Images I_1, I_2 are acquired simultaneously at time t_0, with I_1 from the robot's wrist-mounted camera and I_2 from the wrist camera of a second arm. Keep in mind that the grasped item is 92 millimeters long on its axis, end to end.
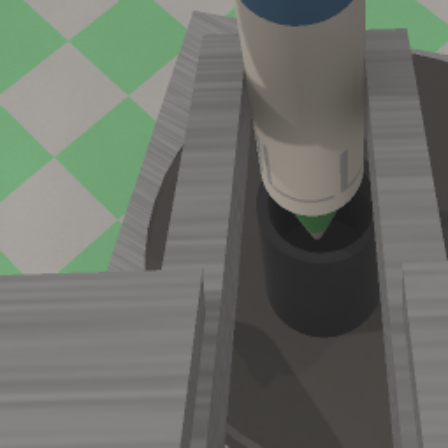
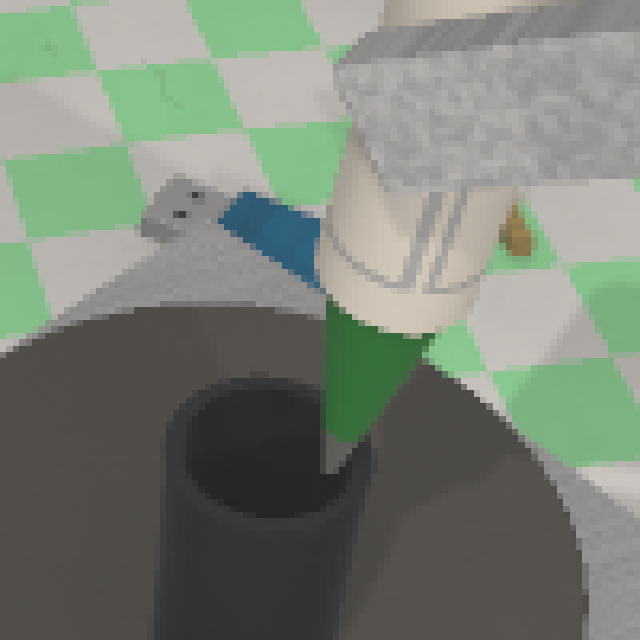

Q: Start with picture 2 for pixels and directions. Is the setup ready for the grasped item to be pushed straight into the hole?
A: Not yet. Tilt the grasped item's top 6° to the left and 3° further from the camera, pivoting on its lower end. Shift the grasped item 0.0053 m to the left and 0.0028 m further from the camera. Then push it straight in.
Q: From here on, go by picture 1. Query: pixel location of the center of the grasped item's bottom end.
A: (317, 234)
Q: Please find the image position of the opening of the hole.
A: (321, 201)
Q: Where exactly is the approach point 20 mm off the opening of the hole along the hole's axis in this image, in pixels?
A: (318, 129)
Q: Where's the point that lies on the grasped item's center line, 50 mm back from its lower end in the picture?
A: (305, 71)
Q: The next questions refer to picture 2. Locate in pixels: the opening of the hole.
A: (269, 451)
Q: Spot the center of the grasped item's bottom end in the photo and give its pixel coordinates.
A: (329, 468)
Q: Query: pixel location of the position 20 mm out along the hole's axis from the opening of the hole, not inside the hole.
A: (291, 281)
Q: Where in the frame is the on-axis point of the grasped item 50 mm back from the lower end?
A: (483, 8)
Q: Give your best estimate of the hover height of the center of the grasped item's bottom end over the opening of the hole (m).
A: 0.0021 m
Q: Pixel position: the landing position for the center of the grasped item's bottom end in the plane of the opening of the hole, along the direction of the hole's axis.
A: (326, 484)
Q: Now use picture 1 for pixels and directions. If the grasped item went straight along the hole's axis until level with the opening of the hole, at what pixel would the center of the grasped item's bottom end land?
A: (317, 241)
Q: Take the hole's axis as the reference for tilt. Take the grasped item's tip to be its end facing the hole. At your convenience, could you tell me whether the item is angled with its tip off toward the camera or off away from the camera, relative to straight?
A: Away
